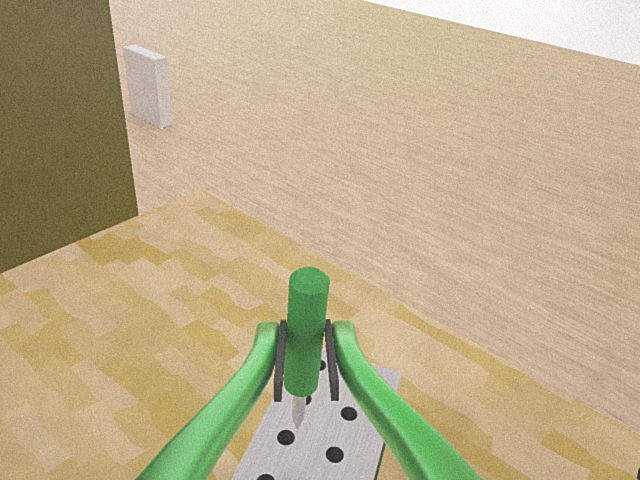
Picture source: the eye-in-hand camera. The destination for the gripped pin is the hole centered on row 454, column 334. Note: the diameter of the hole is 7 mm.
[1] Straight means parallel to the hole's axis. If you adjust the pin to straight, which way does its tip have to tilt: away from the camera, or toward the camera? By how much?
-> Toward the camera, 2 degrees

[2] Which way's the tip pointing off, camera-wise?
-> Away from the camera.

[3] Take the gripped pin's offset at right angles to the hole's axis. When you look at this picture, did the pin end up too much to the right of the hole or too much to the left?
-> left
